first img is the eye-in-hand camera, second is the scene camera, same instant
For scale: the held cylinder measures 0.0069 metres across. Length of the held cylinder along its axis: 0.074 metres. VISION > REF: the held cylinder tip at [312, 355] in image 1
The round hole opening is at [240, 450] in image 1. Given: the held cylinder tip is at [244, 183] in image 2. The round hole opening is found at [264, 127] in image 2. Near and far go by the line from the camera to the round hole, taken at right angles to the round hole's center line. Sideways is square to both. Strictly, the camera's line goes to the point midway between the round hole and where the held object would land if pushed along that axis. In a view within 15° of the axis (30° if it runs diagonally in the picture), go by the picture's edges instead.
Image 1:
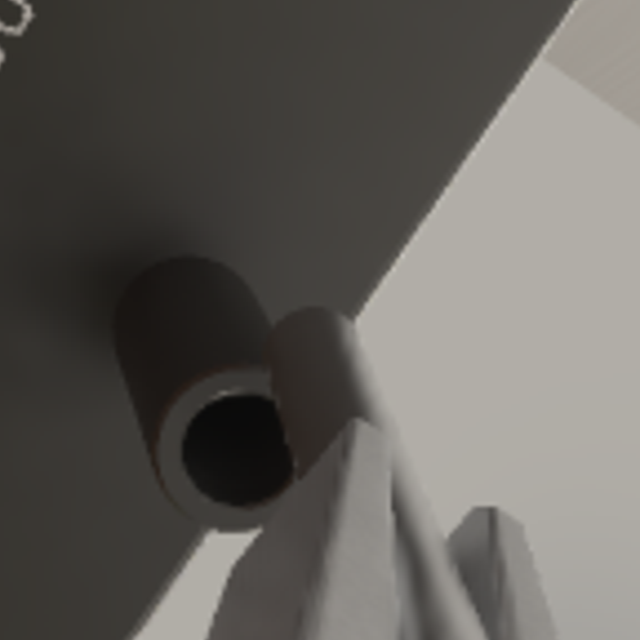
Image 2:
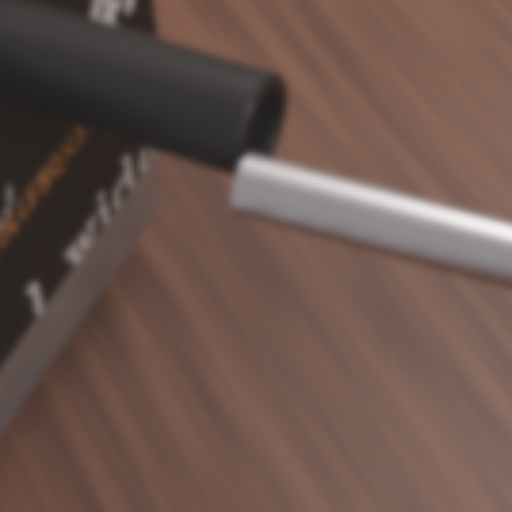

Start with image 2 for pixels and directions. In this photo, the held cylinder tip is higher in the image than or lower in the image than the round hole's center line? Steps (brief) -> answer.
Tip at [244, 183], round hole at [264, 127]
Gap along the axis ≈ 1.8 mm
Pushed straight in, it lands at [230, 179]
Its miss has a component of 59.4 px toward the bottom of the picture
Scale that way ≈ 9.07 px/mm
Offset = 59.4 / 9.07 = 6.5 mm
Final answer: Lower
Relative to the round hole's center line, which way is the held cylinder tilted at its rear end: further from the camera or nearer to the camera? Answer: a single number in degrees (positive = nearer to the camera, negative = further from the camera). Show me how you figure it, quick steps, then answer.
Tip at [244, 183]
20 mm back along its center line: [417, 230]
If it were straight, that would be at [412, 237]
The difference has a component of 2.1 px further from the camera
At about 2.55 px/mm, that's 2.1 / 2.55 = 0.8 mm
Its rear end leans asin(0.8 / 20) = 2° that way, so its tip points nearer to the camera
Final answer: -2
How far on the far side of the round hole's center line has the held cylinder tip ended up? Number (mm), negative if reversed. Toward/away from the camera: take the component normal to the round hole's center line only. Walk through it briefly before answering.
Image 2: tip at [244, 183], round hole at [264, 127]
Image 1: tip at [312, 355], round hole at [240, 450]
Let g be the gap along the axis, d the offset away from image 2's camera, and s the offset downward in image 2
s ≈ 6.5 mm
In image 2 it looks -0.3 mm out along the axis: 0.94 g + 0.35 d - 0.01 s = -0.3
In image 1 it looks 7.2 mm across the axis (right is positive): -0.96 d + 0.28 s = 7.2
Solving: g = 1.8 mm, d = -5.6 mm
Final answer: -5.6
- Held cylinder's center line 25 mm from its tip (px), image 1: [354, 468]
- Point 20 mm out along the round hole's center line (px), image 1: [276, 532]
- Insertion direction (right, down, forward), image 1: [-0.13, -0.29, 0.95]
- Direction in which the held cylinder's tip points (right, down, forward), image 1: [-0.09, -0.34, 0.94]
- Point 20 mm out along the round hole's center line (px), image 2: [430, 178]
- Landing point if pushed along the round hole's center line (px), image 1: [309, 349]
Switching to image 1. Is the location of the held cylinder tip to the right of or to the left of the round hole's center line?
Right
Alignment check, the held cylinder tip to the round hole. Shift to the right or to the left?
Left
